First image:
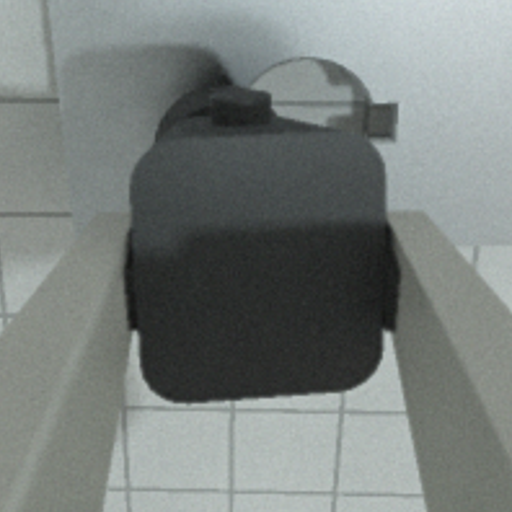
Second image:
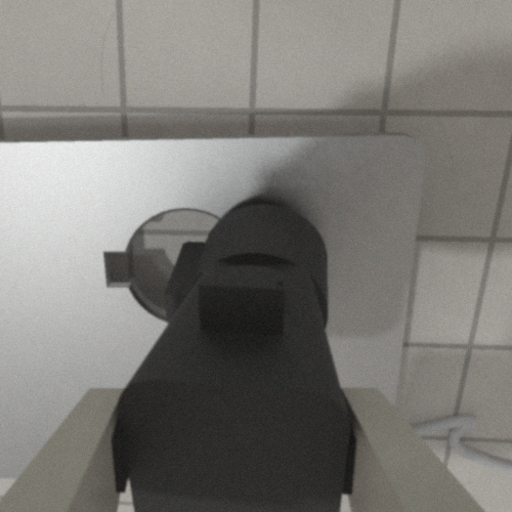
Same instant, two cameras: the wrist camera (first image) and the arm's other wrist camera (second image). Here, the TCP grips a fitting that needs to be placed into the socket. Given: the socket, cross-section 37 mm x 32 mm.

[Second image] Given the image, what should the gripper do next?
Swing the fitting's rear end 5.4 deg right and 9.8 deg to the near side, pivoting on its tip. Shift the fitting 20 mm left and 6 mm to the far side. Then guide it straight in.
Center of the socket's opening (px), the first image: (305, 124)
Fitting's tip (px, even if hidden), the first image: (219, 148)
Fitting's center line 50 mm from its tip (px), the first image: (244, 220)
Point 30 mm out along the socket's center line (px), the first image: (319, 180)
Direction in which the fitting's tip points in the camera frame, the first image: [-0.08, -0.19, 0.98]
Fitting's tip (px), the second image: (264, 257)
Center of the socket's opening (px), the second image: (186, 269)
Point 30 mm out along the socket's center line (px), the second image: (175, 320)
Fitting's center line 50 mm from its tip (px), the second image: (244, 389)
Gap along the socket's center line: 3 mm
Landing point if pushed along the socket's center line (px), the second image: (264, 253)
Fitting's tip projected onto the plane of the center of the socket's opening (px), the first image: (219, 143)
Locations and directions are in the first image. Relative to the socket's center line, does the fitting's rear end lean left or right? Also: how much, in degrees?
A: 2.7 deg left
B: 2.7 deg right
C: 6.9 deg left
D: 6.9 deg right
D
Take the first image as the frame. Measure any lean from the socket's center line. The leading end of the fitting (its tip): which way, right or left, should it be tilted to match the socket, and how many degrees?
Right, 6.9°
